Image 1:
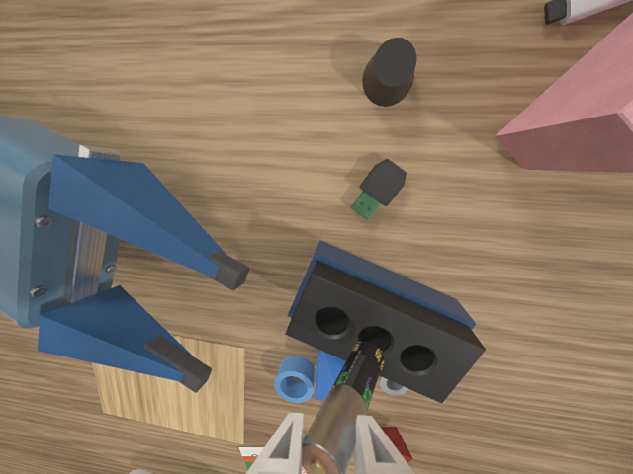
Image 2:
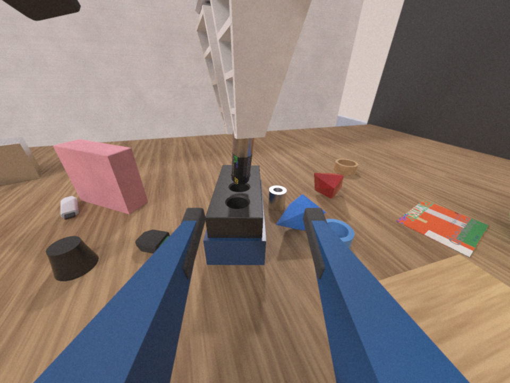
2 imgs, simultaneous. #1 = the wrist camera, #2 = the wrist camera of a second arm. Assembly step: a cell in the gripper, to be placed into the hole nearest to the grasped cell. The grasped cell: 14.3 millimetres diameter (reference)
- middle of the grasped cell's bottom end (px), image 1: (368, 355)
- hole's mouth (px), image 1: (374, 341)
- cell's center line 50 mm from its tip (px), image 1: (318, 466)
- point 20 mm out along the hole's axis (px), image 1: (378, 375)
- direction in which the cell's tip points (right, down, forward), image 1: [0.46, -0.21, 0.86]
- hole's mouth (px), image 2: (239, 186)
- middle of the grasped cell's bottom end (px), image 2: (240, 178)
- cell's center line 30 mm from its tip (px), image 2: (242, 147)
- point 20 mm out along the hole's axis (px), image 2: (239, 164)
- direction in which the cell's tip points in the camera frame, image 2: [-0.12, 0.64, 0.76]
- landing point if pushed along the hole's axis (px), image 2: (240, 188)
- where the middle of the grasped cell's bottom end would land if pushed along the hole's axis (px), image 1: (367, 340)
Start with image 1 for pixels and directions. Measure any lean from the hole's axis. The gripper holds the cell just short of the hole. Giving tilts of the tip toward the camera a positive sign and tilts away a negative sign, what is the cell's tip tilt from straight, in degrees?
-6°
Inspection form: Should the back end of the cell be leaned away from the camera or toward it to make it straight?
The back end should be leaned 6° away from the camera.
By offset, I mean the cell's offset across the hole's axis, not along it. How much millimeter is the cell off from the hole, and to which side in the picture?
4 mm to the left
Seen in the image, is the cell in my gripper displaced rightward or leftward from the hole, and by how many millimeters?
Leftward, 4 mm
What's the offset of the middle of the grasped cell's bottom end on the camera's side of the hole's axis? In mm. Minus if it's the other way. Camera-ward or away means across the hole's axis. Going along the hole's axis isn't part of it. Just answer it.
1
